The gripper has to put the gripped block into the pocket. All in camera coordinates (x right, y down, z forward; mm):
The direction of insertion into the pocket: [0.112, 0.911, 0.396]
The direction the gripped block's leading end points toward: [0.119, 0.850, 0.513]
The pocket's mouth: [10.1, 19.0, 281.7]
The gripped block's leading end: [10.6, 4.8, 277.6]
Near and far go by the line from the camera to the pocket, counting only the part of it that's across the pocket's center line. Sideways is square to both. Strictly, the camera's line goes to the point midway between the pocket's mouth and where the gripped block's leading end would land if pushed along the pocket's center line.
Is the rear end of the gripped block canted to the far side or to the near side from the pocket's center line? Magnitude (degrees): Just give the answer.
near side, 8 degrees

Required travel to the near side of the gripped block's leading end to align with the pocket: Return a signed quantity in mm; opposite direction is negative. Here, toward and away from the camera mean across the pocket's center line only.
1.9

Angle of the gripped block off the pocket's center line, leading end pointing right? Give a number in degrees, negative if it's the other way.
1

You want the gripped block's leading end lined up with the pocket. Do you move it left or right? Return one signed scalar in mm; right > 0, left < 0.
-2.2
